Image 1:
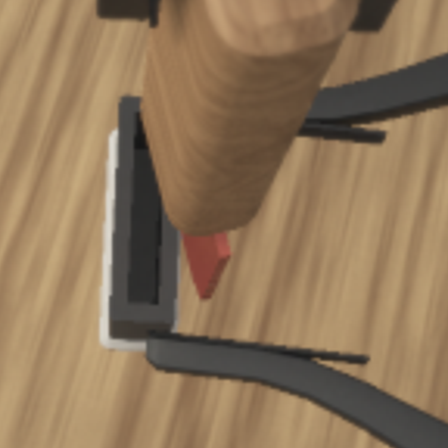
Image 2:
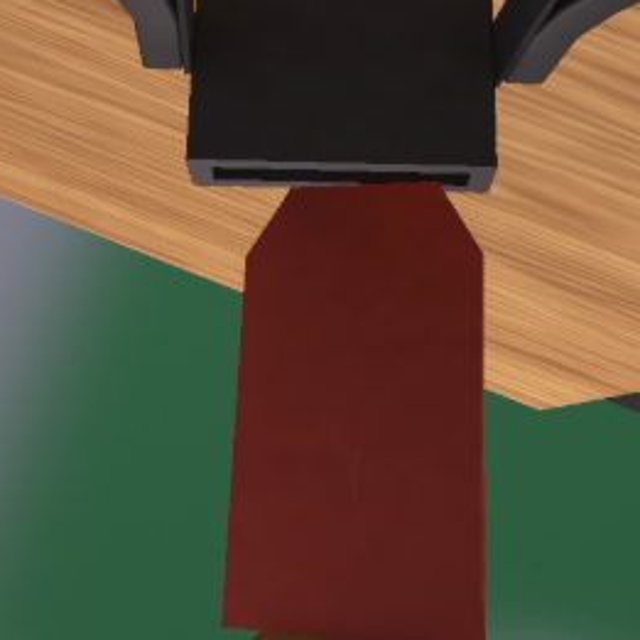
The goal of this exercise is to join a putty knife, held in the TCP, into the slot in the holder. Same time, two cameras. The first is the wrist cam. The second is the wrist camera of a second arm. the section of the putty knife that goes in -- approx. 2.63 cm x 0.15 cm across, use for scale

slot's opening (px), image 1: x=146, y=206
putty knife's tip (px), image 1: x=180, y=223
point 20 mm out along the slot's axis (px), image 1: x=150, y=182
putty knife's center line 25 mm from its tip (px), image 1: x=190, y=189
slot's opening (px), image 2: x=339, y=176
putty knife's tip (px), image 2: x=364, y=185
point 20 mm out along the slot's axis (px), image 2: x=336, y=350
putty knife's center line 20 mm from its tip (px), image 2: x=358, y=366
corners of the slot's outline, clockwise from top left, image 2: x=210, y=167, x=471, y=173, x=467, y=186, x=213, y=179
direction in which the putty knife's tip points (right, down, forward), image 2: [0.07, -0.92, 0.38]
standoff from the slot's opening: 2.6 mm
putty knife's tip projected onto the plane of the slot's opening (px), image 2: x=364, y=163
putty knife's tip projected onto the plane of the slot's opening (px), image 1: x=179, y=225

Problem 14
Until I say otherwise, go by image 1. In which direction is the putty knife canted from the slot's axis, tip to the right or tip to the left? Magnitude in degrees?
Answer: 1° left

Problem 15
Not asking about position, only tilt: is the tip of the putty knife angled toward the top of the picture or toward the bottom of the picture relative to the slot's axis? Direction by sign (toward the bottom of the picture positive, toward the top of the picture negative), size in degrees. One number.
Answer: 1

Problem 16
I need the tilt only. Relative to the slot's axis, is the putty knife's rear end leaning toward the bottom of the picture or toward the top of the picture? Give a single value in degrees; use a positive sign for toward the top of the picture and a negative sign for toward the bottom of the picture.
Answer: 1

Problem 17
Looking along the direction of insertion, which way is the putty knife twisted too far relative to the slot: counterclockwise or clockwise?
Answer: counterclockwise

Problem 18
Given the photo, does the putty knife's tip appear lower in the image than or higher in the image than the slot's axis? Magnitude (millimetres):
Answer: 3.0 mm lower

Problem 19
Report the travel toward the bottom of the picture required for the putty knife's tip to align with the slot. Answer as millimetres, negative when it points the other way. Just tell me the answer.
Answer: -3.0

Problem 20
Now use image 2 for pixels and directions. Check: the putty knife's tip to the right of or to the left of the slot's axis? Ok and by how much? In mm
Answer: 2.8 mm right
